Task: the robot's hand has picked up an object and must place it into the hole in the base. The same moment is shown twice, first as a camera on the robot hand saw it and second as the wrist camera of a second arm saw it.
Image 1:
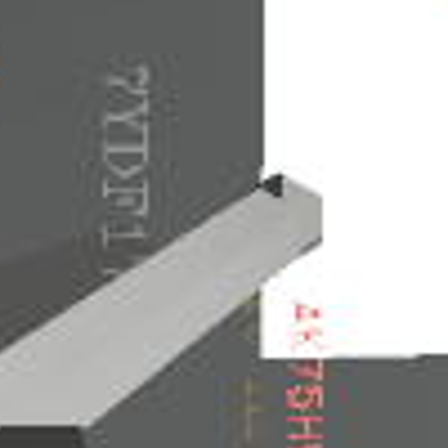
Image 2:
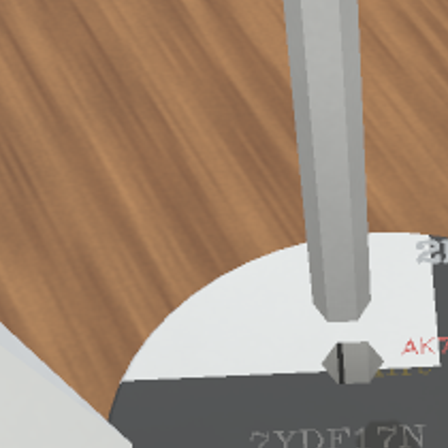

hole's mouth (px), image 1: (278, 221)
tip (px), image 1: (261, 233)
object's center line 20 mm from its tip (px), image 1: (162, 304)
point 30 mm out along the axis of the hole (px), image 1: (172, 325)
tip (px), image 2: (342, 304)
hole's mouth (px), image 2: (352, 362)
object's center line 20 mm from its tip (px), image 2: (331, 149)
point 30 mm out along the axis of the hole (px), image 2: (337, 121)
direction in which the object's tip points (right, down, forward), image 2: [0.01, 0.52, 0.85]
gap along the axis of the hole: 8 mm
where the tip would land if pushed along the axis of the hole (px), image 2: (345, 359)
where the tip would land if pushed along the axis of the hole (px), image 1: (284, 210)

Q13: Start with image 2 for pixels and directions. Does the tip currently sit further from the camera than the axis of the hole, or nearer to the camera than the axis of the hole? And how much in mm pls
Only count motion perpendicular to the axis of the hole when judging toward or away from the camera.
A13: 0 mm

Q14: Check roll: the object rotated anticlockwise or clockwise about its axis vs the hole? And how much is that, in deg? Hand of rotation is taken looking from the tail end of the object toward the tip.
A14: 0.4° anticlockwise

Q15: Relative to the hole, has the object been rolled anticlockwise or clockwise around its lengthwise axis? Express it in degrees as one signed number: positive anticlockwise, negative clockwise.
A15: 0.4

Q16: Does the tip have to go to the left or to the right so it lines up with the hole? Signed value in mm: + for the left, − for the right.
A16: -1

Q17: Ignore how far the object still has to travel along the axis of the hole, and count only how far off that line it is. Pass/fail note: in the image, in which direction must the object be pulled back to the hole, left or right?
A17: Right

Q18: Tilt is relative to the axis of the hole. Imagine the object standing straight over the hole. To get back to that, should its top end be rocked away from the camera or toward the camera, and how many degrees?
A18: Away from the camera, 4.0 degrees.

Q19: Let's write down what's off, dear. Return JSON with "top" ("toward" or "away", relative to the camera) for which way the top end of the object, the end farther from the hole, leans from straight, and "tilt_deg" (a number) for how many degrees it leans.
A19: {"top": "toward", "tilt_deg": 4.0}

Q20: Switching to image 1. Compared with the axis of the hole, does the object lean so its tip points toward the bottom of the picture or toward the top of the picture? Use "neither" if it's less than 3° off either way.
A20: neither
